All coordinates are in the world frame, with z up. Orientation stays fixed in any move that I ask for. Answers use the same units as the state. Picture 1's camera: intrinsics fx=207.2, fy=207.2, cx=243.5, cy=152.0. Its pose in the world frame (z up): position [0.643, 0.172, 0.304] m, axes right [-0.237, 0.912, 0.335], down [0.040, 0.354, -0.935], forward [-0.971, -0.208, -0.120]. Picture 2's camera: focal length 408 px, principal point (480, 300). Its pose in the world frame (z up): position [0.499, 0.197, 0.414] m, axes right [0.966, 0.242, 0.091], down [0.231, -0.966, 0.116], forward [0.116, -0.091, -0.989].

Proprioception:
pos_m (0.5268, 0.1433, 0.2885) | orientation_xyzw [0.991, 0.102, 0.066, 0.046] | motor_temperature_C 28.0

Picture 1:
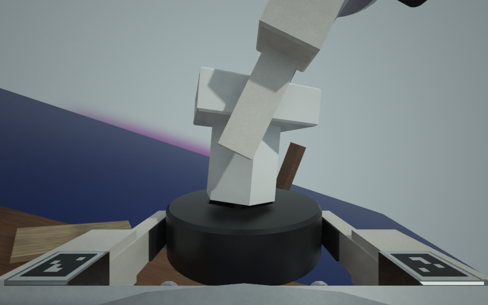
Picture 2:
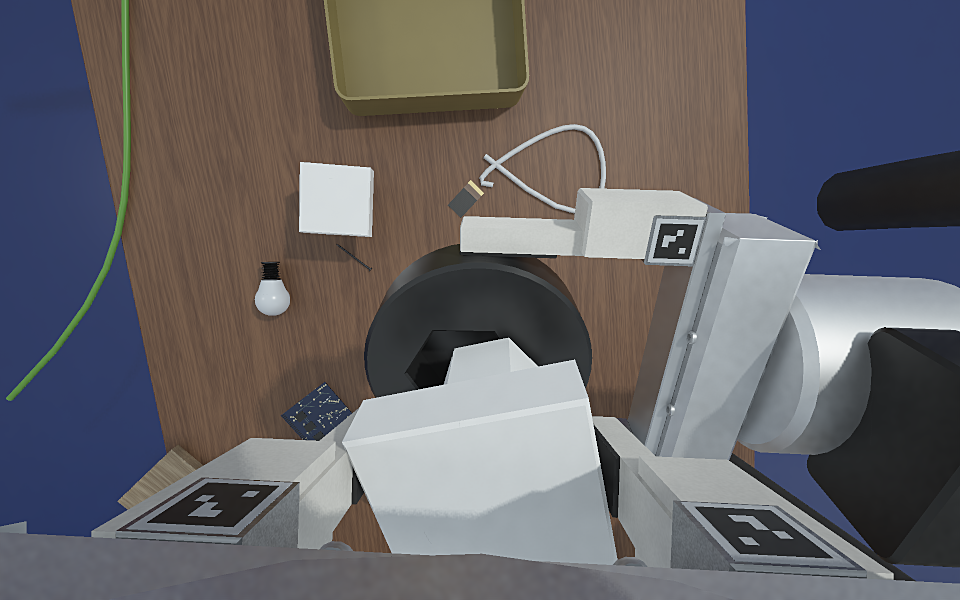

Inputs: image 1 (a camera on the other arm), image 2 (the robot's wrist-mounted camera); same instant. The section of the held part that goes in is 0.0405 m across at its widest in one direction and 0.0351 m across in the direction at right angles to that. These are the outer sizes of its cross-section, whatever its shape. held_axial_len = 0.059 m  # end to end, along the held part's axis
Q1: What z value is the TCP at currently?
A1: 0.2885 m
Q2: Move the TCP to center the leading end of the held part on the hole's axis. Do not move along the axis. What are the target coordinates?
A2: (0.5158, 0.1416, 0.2879)
